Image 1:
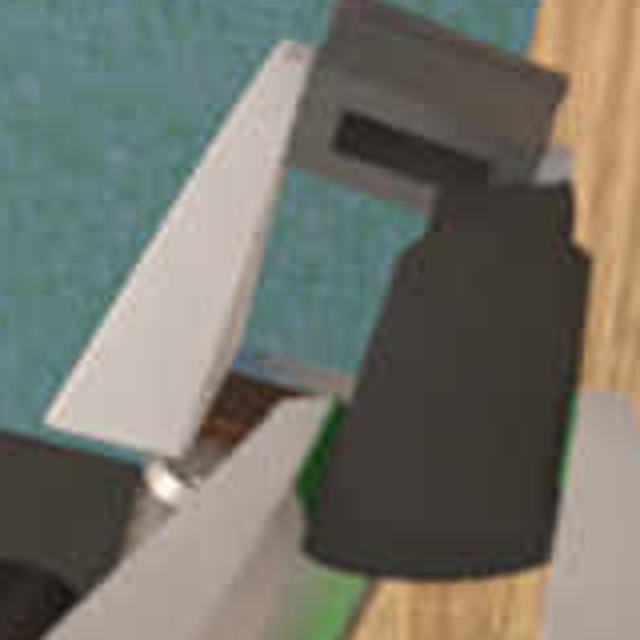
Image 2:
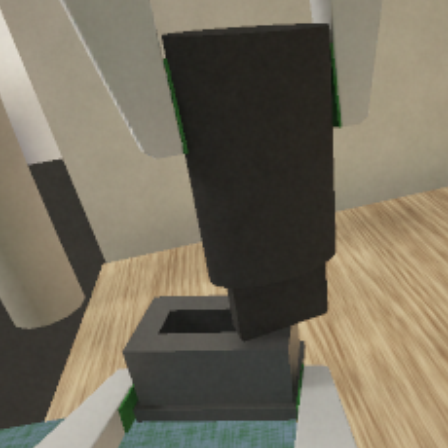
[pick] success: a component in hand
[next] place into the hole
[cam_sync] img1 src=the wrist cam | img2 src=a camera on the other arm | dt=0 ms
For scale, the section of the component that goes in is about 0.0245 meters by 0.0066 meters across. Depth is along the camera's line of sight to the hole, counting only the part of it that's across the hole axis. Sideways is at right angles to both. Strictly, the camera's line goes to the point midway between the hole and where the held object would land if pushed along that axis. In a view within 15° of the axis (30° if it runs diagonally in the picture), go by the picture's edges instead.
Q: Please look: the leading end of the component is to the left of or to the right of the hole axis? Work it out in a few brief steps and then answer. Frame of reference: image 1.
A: Tip at (509, 196), hole at (414, 157)
Gap along the axis ≈ 0.1 mm
Pushed straight in, it lands at (510, 195)
Its miss has a component of 102.3 px to the right
Scale that way ≈ 5.71 px/mm
Offset = 102.3 / 5.71 = 17.9 mm
Answer: Right

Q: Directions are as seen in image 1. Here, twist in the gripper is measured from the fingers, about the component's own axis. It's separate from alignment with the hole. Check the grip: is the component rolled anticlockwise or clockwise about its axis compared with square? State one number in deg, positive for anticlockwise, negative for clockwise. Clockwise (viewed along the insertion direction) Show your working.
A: Across its tip, its midline runs from (446, 198) to (573, 194)
Square in the fingers, that would run from (446, 198) to (573, 194)
So it's rolled about 0°
Answer: 0

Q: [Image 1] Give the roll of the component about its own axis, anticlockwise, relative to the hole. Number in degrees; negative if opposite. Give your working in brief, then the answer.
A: Across its tip, its midline runs from (446, 198) to (573, 194)
Matched to the hole, that would run from (448, 174) to (569, 217)
So it's rolled about 28° anticlockwise
Answer: 28

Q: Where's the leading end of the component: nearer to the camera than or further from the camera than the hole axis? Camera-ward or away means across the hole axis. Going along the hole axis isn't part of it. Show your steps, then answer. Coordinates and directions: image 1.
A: Image 1: tip at (509, 196), hole at (414, 157)
Image 2: tip at (281, 320), hole at (215, 320)
Let g be the gap along the axis, d the offset away from image 1's camera, and s the offset to the right in image 1
s ≈ 17.9 mm
In image 1 it looks 0.9 mm out along the axis: 0.63 g + 0.78 d - 0.06 s = 0.9
In image 2 it looks -3.9 mm out along the axis: 0.8 g - 0.58 d - 0.14 s = -3.9
Solving: g = 0.1 mm, d = 2.5 mm
Answer: Further

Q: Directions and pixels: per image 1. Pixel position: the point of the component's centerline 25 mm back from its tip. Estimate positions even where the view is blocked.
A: (488, 292)

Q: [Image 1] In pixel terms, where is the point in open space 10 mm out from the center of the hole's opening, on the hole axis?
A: (401, 192)

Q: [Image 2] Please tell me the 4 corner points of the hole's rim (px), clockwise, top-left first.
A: (170, 310), (269, 308), (264, 331), (158, 333)

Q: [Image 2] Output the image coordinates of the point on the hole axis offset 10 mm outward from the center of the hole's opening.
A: (209, 290)

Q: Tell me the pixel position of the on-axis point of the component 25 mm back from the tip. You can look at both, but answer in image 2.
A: (272, 238)

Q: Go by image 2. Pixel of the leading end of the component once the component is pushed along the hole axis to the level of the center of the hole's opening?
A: (281, 321)

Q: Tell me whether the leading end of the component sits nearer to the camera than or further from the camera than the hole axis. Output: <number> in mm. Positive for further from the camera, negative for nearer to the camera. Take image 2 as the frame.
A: -5.3
